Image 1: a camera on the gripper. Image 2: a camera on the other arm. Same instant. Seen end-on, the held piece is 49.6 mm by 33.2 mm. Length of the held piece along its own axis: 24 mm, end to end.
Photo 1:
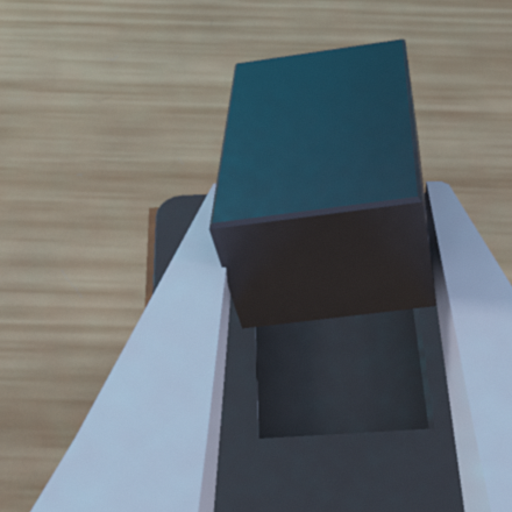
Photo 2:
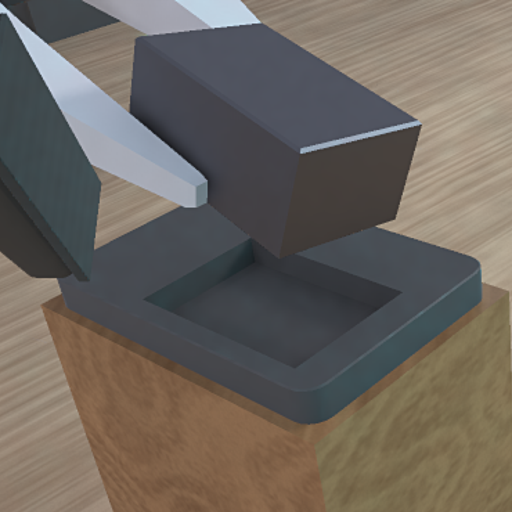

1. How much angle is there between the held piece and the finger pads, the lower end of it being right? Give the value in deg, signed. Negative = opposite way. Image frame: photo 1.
11
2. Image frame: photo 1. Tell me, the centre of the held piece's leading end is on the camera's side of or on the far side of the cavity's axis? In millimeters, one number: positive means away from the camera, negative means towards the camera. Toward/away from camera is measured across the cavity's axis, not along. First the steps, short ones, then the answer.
Photo 1: lower end at [338, 226], cavity at [337, 319]
Photo 2: lower end at [260, 181], cavity at [270, 295]
Let g be the gap along the axis, d the offset away from photo 1's camera, and s the offset to the right in photo 1
s ≈ -0.7 mm
In photo 1 it looks 17.6 mm out along the axis: 0.48 g + 0.88 d = 17.6
In photo 2 it looks 24.2 mm out along the axis: 0.86 g - 0.43 d - 0.26 s = 24.2
Solving: g = 29.8 mm, d = 3.7 mm
Final answer: 3.7
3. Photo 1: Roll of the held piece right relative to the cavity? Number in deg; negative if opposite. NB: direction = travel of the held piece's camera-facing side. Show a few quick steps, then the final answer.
Across its lower end, its midline runs from [256, 236] to [423, 215]
Matched to the cavity, that would run from [255, 239] to [423, 212]
So it's rolled about 3° left
Final answer: -3
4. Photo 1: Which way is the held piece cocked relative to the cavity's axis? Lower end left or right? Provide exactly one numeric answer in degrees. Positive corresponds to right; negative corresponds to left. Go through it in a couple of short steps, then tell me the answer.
Lower end at [338, 226]
20 mm back along its center line: [320, 139]
If it were straight, that would be at [342, 159]
The difference has a component of 23.4 px left
At about 5.79 px/mm, that's 23.4 / 5.79 = 4.0 mm
Its tail end leans asin(4.0 / 20) = 12° that way, so its lower end points right
Final answer: 12
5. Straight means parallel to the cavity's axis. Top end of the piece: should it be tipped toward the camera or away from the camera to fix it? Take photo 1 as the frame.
toward
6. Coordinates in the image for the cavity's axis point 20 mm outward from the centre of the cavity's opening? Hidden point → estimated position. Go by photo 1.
[340, 270]
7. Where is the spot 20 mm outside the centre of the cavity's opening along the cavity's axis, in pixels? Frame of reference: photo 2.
[255, 218]
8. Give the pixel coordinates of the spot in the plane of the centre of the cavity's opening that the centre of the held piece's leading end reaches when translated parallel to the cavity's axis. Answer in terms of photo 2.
[282, 299]
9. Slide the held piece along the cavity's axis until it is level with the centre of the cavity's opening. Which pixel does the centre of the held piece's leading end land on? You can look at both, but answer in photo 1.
[334, 304]
